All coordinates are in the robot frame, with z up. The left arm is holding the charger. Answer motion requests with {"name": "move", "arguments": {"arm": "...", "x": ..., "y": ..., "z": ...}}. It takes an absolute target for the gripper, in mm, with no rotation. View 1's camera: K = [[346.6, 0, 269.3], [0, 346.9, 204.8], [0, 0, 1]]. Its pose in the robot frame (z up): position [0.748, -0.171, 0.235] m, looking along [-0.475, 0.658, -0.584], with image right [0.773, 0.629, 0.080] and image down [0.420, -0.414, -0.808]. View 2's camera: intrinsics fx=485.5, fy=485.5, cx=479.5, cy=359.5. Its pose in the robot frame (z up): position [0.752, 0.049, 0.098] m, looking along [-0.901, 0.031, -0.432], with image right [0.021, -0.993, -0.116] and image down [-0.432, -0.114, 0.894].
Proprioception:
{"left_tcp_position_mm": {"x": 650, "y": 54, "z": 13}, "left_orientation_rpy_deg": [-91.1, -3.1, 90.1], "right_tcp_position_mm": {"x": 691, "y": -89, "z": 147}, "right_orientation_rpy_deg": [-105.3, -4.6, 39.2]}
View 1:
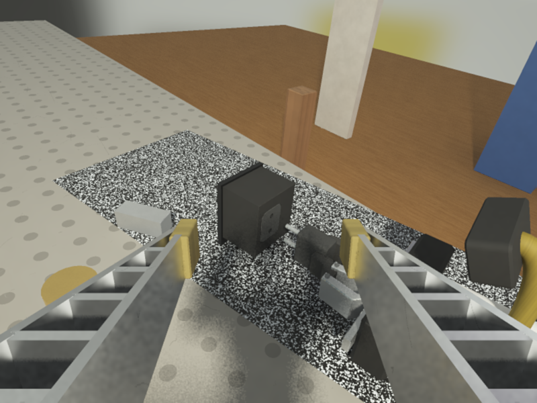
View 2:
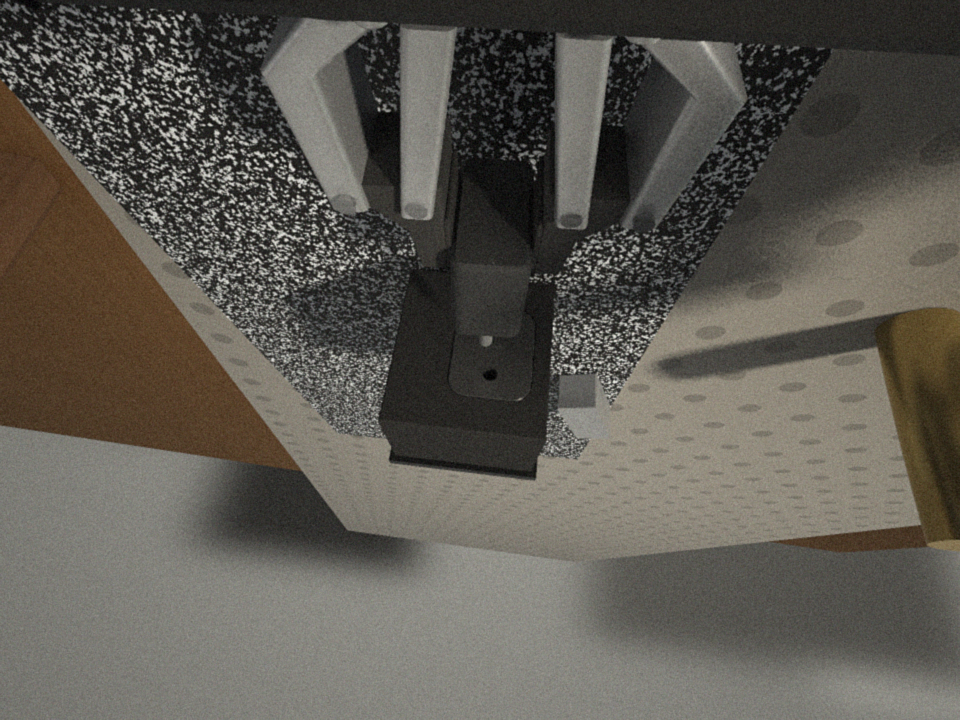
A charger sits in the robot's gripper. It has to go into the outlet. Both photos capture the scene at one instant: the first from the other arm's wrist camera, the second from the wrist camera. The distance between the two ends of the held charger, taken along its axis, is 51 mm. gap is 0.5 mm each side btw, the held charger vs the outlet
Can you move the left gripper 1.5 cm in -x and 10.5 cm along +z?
{"name": "move", "arguments": {"arm": "left", "x": 635, "y": 54, "z": 118}}
